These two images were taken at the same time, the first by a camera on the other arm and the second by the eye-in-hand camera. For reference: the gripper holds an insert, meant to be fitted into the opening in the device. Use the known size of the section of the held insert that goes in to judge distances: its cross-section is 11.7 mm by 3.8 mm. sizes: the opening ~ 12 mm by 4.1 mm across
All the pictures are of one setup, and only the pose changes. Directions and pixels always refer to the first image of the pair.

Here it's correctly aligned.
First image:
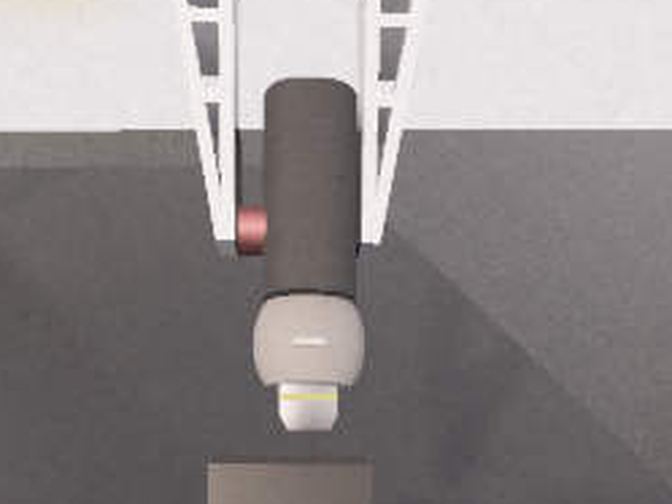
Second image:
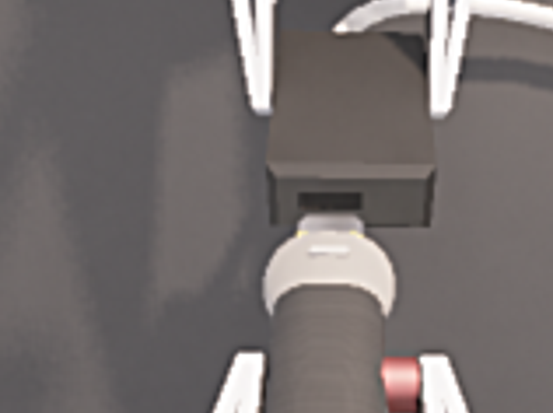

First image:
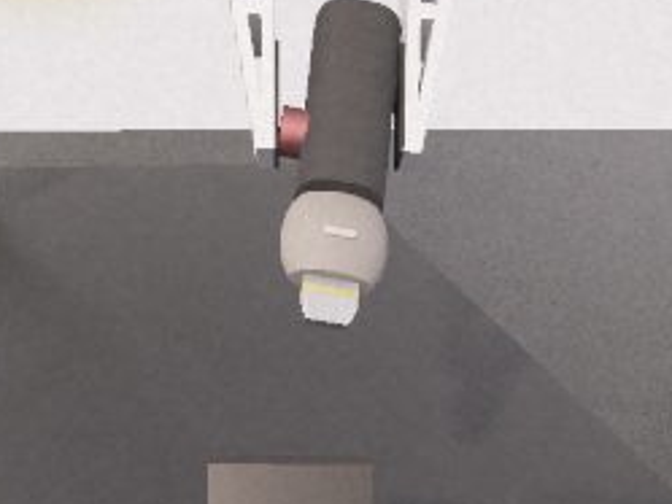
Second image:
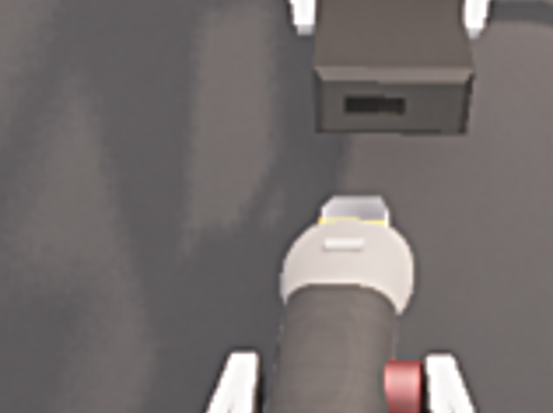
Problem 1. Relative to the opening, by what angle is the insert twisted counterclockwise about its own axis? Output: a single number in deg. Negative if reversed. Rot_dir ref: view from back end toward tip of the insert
6.4
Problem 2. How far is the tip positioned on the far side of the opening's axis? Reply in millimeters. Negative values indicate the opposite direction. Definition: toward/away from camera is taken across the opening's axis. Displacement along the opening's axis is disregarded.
2.8
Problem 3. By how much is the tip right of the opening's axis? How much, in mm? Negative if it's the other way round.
3.4

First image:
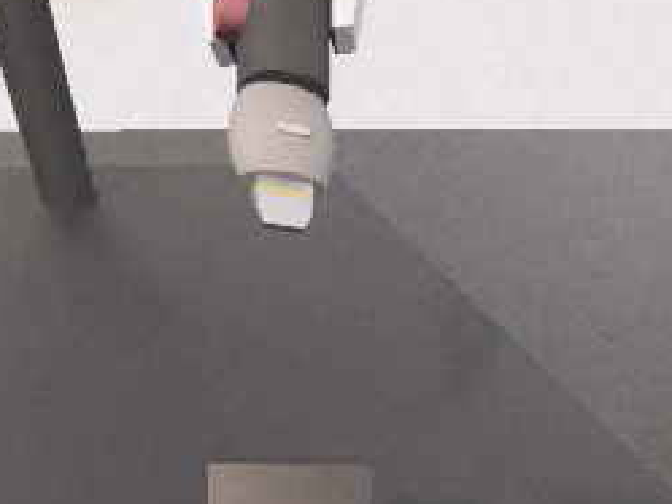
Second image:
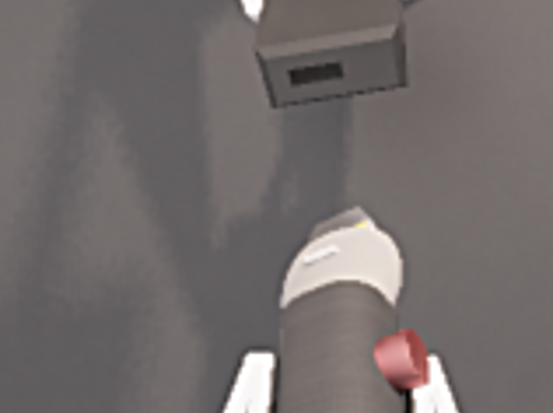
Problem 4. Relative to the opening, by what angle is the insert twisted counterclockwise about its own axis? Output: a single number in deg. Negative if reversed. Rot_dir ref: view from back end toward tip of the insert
18.6
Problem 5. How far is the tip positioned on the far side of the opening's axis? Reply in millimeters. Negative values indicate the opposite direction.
3.4
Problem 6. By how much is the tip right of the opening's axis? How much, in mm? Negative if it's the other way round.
-5.5

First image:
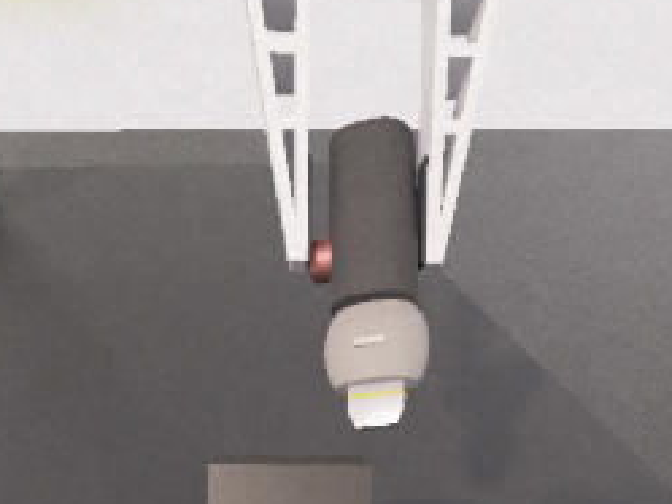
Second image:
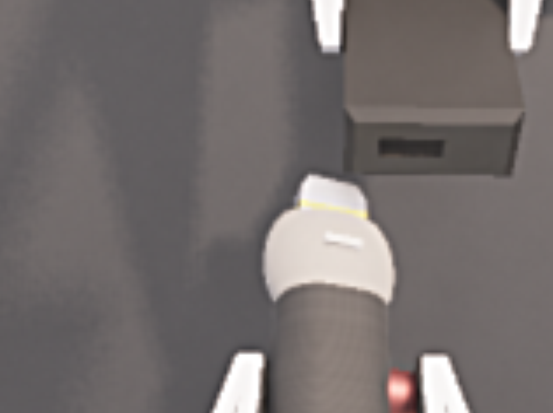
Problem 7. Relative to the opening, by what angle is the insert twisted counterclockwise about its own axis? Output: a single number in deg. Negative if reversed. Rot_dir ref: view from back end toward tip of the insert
-19.2
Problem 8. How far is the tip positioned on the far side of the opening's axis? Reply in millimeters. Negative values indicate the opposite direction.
4.0
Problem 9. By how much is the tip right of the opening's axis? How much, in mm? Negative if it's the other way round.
14.2

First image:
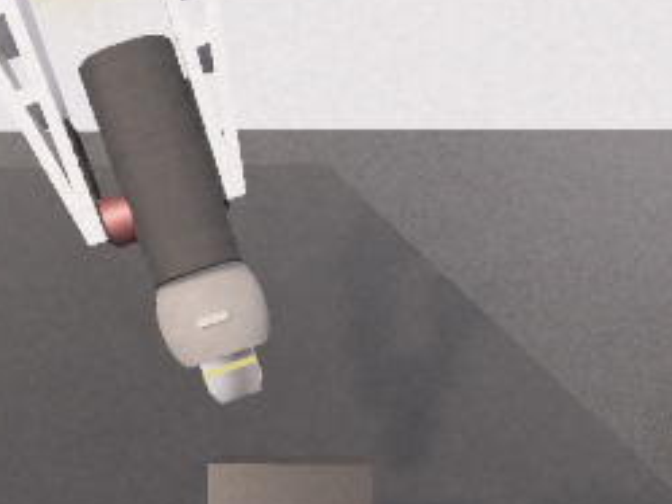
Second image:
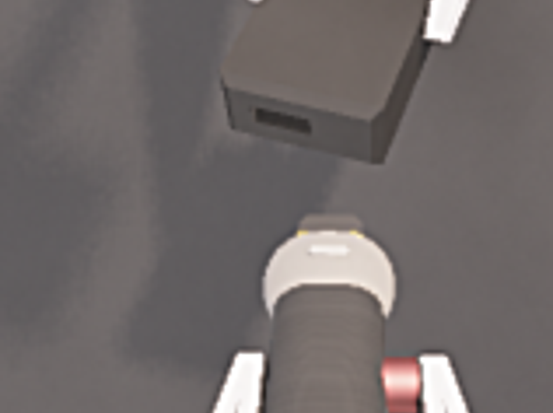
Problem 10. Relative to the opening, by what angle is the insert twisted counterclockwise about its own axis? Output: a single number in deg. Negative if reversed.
0.0
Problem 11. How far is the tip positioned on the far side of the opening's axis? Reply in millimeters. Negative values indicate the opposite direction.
8.4
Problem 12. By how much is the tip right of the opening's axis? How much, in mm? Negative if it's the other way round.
-14.2
